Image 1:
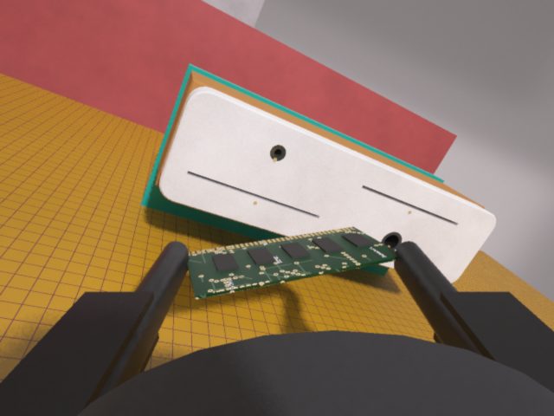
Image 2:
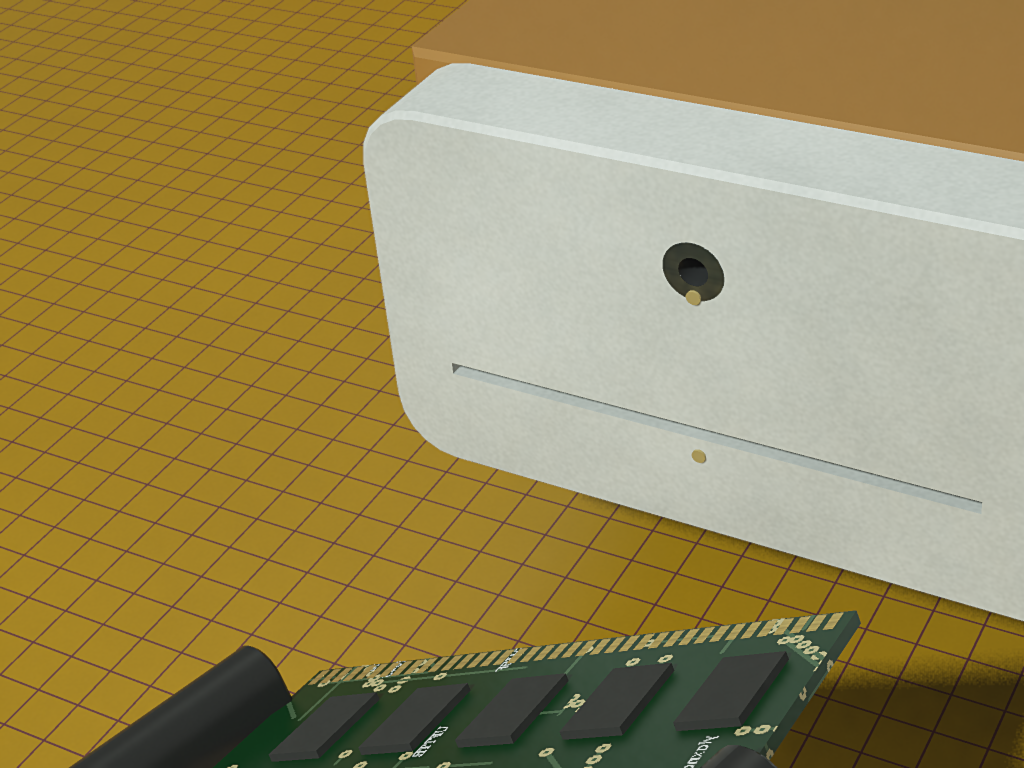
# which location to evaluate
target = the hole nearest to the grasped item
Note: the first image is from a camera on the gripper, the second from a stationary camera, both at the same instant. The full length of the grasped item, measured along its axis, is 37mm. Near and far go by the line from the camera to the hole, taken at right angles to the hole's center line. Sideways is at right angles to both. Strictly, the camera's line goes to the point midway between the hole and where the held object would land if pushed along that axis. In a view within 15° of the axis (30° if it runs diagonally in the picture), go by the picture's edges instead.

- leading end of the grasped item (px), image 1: (275, 240)
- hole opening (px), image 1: (258, 196)
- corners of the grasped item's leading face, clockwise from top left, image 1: (188, 251), (350, 226), (350, 230), (189, 255)
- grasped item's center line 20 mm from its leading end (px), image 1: (291, 257)
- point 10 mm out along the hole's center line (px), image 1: (261, 204)
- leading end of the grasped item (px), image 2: (564, 648)
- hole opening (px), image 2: (698, 433)
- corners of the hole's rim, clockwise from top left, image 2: (459, 364), (971, 499), (970, 511), (461, 375)
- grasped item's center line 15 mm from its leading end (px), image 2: (504, 714)
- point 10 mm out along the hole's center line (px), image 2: (666, 476)
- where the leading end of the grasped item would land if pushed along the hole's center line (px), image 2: (708, 451)
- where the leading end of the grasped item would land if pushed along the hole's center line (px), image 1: (258, 201)
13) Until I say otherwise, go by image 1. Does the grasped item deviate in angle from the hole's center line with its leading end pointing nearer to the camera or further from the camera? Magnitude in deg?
7° further
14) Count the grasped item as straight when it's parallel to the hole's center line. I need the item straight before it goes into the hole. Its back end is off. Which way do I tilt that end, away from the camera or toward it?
Away from the camera.
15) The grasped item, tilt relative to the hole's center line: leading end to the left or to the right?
left
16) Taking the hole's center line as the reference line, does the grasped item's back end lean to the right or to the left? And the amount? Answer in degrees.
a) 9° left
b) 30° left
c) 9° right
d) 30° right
c
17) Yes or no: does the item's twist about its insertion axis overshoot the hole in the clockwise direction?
No
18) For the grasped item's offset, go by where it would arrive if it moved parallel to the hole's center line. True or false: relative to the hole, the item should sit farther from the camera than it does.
False
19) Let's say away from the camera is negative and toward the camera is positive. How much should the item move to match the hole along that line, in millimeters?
+2.8 mm
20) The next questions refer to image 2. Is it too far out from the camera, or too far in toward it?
Too far out from the camera, 1.6 mm.
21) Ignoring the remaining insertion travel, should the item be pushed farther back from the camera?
No.
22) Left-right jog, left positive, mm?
2.5 mm
